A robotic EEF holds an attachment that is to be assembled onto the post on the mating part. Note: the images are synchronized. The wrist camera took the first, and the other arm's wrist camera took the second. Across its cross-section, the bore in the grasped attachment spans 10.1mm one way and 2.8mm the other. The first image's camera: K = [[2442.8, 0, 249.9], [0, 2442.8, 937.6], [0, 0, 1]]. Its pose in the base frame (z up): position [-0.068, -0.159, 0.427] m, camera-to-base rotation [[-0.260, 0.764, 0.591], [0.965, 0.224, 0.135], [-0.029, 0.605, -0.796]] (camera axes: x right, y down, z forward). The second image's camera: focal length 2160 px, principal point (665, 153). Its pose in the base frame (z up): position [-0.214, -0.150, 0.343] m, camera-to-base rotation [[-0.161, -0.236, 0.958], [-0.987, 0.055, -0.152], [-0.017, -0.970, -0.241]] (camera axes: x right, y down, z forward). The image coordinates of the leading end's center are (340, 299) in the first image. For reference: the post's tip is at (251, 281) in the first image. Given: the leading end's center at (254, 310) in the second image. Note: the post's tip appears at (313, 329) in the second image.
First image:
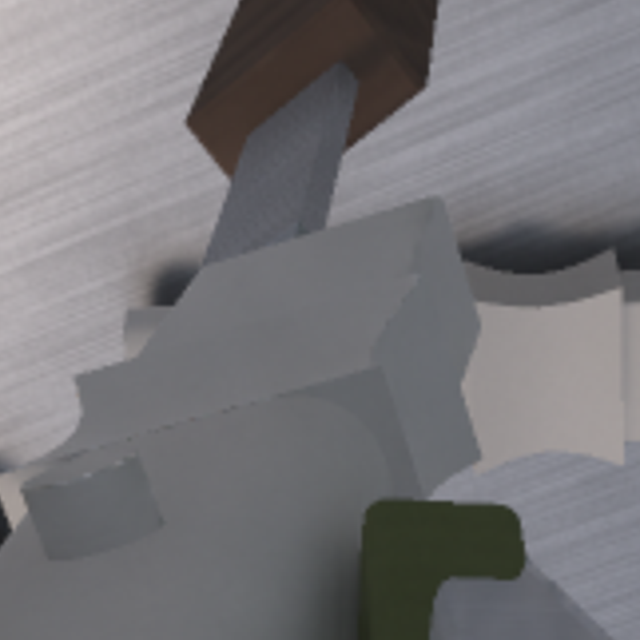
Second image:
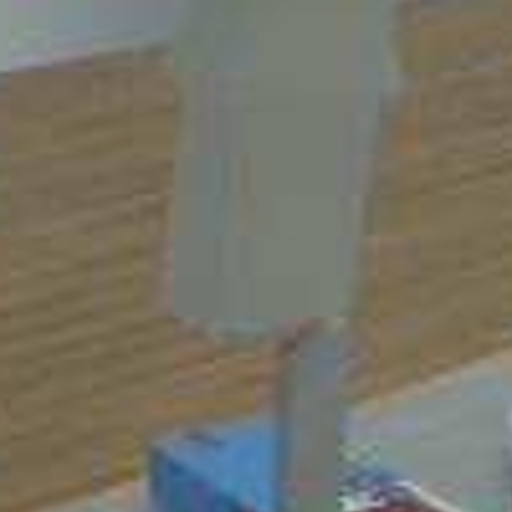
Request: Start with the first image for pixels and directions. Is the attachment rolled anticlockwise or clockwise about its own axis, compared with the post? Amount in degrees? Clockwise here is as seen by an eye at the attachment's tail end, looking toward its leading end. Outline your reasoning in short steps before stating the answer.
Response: Across its leading end, its midline runs from (317, 230) to (362, 367)
Matched to the post, that would run from (295, 241) to (383, 357)
So it's rolled about 20° clockwise
Answer: 20° clockwise

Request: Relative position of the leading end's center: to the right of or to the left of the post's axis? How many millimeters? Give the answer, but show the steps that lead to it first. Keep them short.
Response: Leading end at (340, 299), post at (251, 281)
Gap along the axis ≈ 2.4 mm
Pushed straight on, it lands at (342, 288)
Its miss has a component of 90.0 px to the right
Scale that way ≈ 15.36 px/mm
Offset = 90.0 / 15.36 = 5.9 mm
Answer: 5.9 mm right

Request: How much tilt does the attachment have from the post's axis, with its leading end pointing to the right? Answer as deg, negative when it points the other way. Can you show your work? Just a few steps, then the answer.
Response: Leading end at (340, 299)
50 mm back along its center line: (176, 600)
If it were straight, that would be at (272, 638)
The difference has a component of 102.4 px to the left
At about 21.26 px/mm, that's 102.4 / 21.26 = 4.8 mm
Its tail end leans asin(4.8 / 50) = 6° that way, so its leading end points to the right
Answer: 6
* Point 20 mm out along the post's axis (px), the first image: (219, 388)
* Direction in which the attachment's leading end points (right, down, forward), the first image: [0.18, -0.50, 0.84]
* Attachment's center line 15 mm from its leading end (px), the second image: (273, 166)
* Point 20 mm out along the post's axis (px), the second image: (319, 136)
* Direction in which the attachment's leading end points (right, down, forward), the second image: [-0.17, 0.95, 0.27]
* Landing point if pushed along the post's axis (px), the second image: (253, 333)

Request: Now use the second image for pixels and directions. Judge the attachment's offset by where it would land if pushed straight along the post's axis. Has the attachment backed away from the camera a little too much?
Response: No

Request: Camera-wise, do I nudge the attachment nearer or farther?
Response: farther
